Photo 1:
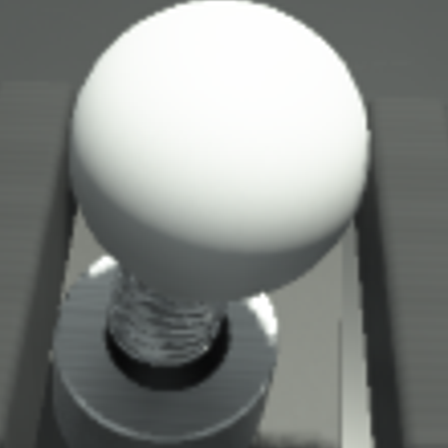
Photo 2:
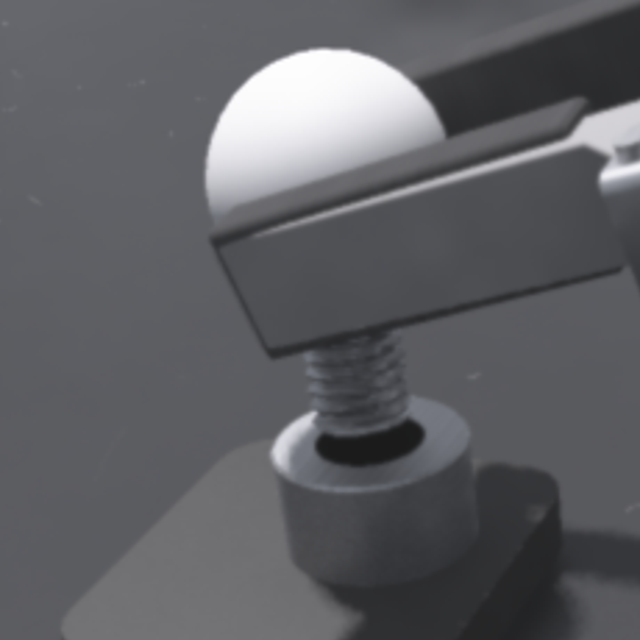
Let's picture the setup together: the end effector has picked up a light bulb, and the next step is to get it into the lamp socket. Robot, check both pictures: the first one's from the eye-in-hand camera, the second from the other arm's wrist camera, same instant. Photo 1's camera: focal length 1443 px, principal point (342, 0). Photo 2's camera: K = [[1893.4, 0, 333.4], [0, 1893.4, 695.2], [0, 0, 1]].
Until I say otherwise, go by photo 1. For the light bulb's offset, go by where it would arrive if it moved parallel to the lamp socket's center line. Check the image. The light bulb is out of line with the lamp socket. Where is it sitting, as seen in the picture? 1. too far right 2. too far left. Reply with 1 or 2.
2
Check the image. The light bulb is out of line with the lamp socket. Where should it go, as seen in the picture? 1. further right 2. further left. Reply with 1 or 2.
1
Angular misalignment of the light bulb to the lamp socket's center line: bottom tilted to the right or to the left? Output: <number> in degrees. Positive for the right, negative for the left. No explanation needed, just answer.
-7
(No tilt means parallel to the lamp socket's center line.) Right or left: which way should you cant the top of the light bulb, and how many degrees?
Left, 7 degrees
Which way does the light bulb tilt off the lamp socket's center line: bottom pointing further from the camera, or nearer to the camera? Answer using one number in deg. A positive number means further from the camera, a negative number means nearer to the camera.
-5
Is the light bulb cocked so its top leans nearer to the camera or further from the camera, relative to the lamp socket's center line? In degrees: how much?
5 degrees further
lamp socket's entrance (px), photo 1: (168, 333)
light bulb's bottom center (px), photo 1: (161, 317)
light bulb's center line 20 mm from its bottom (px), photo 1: (202, 200)
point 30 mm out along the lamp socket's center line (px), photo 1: (189, 169)
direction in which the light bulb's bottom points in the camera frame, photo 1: [-0.27, 0.70, 0.66]
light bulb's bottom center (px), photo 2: (363, 419)
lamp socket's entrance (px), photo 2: (369, 439)
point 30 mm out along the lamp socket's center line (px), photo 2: (337, 194)
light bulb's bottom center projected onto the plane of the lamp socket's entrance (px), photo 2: (366, 443)
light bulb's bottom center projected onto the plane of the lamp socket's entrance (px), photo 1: (159, 332)
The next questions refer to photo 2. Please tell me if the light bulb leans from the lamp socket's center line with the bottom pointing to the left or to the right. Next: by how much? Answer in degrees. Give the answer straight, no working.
1 degree right
